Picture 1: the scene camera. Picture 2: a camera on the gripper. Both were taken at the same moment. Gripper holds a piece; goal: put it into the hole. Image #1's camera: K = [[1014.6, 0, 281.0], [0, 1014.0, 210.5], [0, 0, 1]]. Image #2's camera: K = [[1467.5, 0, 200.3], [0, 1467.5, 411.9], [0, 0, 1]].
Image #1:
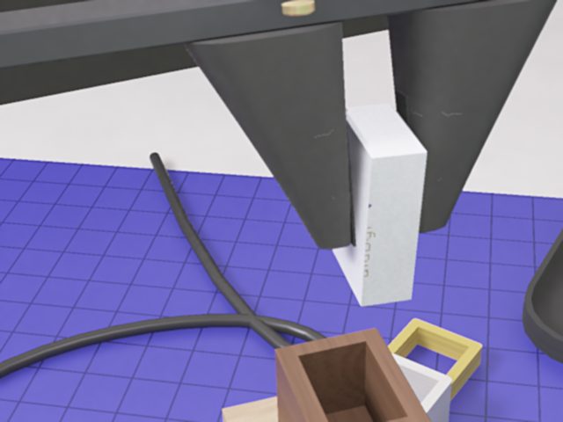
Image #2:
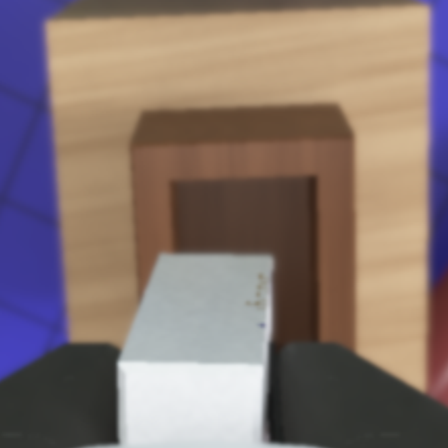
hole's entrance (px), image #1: (350, 385)
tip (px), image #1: (370, 276)
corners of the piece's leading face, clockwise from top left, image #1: (336, 254), (377, 248), (406, 300), (362, 306)
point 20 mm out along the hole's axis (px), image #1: (351, 312)
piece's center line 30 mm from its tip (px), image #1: (380, 143)
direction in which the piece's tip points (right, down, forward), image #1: [-0.02, 0.85, 0.53]
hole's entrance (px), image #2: (246, 289)
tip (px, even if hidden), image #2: (215, 353)
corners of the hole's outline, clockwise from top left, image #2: (169, 180), (317, 175), (320, 393), (179, 398)
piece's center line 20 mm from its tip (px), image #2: (201, 428)
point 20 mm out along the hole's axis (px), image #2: (249, 341)
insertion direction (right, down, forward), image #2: [0.02, -0.34, 0.94]
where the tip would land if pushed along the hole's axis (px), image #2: (217, 274)
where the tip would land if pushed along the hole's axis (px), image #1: (368, 387)
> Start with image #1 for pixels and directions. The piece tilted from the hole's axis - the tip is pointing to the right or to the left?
left
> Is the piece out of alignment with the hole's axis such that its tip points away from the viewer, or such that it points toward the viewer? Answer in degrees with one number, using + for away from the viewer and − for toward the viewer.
-1
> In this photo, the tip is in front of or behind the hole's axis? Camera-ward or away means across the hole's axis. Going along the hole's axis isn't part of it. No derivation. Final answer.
in front
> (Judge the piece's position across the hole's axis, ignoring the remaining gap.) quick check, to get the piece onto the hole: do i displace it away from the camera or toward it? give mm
away from the camera, 1 mm
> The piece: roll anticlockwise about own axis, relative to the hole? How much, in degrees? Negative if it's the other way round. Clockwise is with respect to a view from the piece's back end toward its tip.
-2
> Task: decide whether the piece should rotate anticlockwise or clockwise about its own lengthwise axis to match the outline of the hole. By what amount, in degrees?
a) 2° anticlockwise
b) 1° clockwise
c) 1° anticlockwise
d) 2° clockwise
a
